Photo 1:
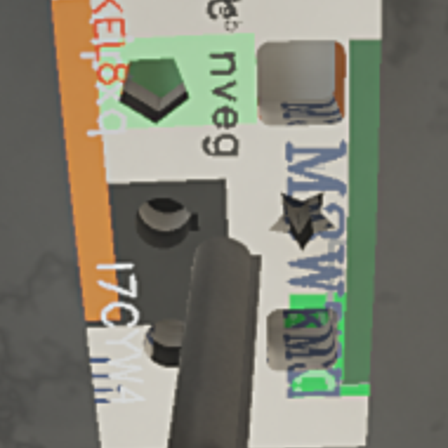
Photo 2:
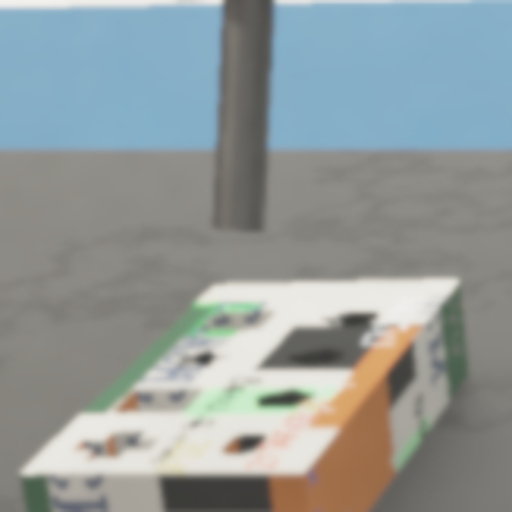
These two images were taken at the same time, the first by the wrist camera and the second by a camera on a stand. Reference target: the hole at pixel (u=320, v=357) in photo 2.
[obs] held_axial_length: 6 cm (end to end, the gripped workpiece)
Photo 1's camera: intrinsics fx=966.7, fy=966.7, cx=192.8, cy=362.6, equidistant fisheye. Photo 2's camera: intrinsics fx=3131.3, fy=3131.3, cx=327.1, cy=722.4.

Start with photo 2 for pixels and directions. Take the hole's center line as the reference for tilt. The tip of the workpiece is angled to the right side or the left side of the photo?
It is angled to the left side.
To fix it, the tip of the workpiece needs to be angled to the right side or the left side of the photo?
It needs to be angled to the right side.
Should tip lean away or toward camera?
away
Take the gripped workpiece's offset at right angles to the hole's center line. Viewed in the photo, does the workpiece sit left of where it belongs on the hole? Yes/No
Yes
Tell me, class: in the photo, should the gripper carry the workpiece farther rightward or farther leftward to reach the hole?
It should carry it farther rightward.
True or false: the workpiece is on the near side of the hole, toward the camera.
True
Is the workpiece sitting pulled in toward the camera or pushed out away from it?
Pulled in toward the camera, 1.5 mm.
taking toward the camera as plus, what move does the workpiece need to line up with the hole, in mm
-1.5 mm
